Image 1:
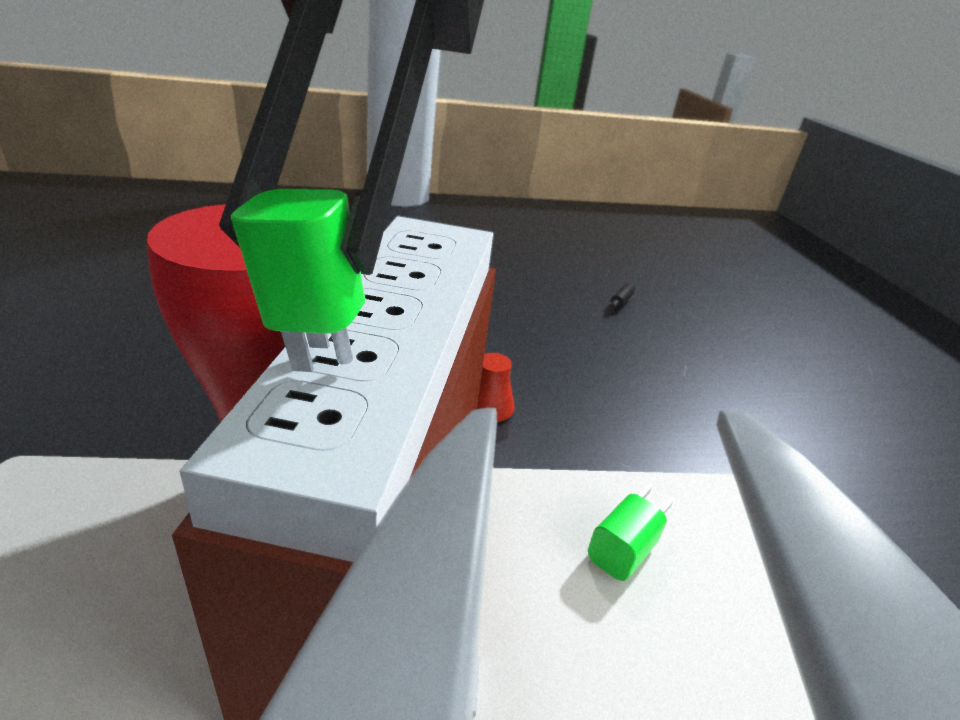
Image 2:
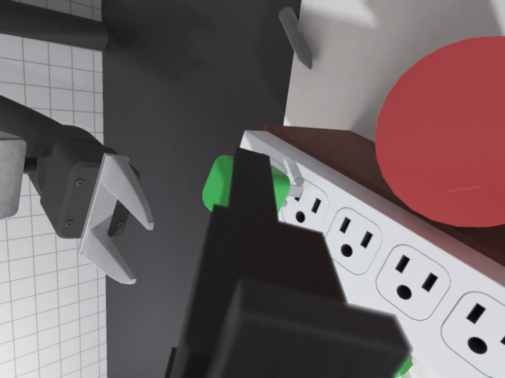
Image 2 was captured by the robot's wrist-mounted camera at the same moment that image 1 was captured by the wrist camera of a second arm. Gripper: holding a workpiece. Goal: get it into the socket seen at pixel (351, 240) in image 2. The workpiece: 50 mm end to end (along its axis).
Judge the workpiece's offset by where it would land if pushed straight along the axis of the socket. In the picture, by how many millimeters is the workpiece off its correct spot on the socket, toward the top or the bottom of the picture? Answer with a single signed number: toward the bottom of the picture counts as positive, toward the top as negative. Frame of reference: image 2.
-30.8 mm
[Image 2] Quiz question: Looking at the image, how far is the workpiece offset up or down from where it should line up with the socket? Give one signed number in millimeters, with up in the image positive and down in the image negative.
+30.8 mm
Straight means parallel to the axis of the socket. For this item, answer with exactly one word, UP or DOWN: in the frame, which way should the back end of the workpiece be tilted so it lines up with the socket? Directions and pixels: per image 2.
DOWN
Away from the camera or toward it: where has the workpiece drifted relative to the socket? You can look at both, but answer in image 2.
Away from it
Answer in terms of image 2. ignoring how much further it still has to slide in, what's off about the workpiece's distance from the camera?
it's too far
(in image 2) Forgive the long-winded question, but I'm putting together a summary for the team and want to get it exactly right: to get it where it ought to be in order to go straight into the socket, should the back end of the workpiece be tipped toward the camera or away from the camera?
Away
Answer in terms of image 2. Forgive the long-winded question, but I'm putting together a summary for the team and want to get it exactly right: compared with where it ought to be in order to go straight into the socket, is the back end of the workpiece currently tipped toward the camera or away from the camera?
Toward
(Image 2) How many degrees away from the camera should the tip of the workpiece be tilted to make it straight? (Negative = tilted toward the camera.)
-4°
